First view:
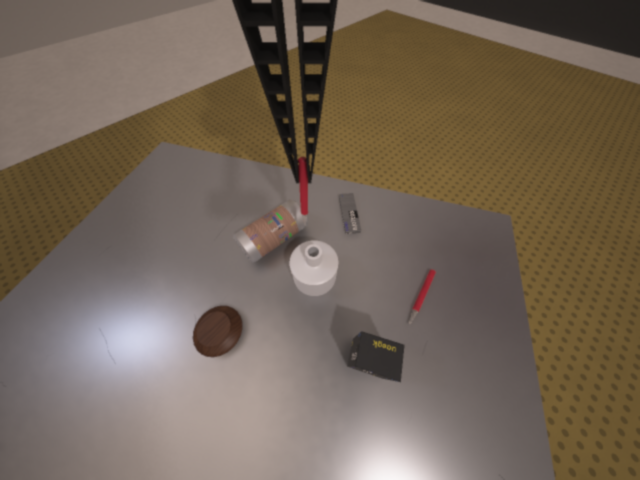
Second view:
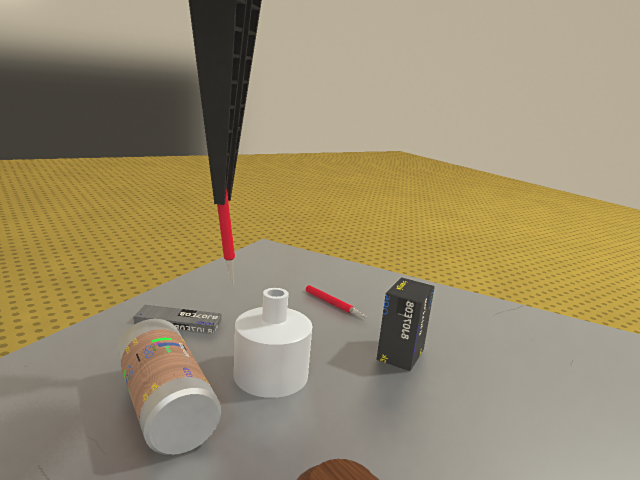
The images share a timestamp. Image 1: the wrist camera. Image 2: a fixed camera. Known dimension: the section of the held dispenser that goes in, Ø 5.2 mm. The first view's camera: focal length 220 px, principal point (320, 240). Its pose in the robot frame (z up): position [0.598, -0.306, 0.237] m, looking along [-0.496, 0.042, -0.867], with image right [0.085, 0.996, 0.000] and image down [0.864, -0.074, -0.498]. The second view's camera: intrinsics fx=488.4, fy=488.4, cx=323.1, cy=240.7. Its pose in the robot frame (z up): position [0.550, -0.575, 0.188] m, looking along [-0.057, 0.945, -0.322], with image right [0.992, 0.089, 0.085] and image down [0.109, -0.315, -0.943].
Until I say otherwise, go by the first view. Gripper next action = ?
Swing the held dispenser's tail end 3° left and 9° closer to the camera, pivoting on its leading end. Shift the held dispenser 5.8 mm right and 25.4 mm closer to the camera. Then guide it straight in.
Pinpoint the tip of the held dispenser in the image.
(304, 225)
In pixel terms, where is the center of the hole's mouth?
(313, 251)
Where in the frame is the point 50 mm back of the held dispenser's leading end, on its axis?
(303, 181)
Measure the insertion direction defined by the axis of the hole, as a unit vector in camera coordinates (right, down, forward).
[0.00, 0.50, 0.87]
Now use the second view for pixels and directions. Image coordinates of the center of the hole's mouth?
(275, 293)
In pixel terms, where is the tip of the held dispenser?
(232, 284)
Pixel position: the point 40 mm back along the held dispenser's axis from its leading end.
(224, 220)
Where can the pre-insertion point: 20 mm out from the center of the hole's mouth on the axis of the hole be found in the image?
(277, 262)
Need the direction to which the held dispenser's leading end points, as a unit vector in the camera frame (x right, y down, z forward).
[0.07, 0.96, 0.27]
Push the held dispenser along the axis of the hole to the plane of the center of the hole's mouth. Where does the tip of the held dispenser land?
(232, 292)
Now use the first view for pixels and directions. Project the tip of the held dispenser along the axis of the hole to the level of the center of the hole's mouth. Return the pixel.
(305, 228)
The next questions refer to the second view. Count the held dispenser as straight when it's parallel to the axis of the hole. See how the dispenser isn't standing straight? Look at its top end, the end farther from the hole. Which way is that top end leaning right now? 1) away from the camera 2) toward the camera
1
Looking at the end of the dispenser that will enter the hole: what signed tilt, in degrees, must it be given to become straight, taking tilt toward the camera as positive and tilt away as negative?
-4°
